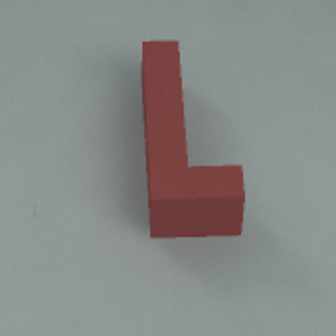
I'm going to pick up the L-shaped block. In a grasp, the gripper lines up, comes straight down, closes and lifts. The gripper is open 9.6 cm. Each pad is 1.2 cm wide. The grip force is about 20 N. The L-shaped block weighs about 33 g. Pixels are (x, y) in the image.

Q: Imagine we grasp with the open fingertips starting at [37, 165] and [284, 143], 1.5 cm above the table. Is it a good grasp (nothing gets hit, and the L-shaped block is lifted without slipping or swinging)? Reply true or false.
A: true
